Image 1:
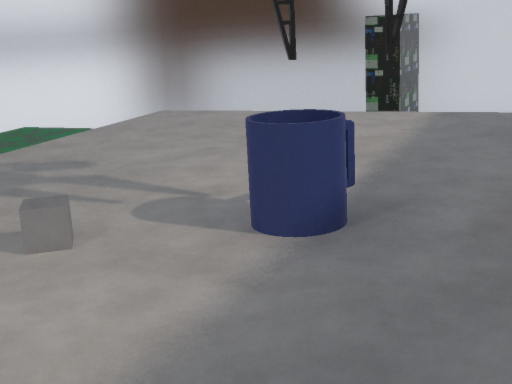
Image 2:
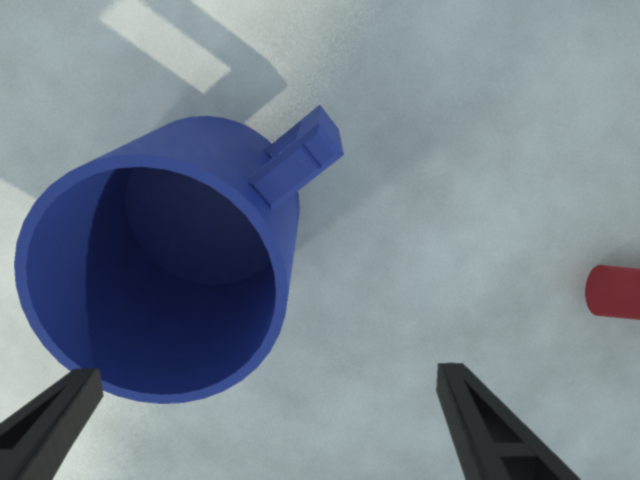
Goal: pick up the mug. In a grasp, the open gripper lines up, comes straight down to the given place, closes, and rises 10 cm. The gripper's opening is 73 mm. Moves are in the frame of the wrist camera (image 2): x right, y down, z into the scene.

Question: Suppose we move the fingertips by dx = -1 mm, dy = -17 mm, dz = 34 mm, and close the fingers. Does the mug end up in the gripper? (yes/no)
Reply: no

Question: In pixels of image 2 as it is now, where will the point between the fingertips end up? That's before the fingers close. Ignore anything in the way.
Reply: (275, 288)

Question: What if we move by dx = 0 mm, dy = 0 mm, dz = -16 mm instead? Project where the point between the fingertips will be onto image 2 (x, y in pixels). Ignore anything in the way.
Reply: (260, 402)

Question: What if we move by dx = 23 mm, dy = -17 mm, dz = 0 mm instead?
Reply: (375, 303)

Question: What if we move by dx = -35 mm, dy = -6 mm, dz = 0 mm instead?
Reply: (107, 353)

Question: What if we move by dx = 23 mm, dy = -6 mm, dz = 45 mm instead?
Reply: (359, 322)
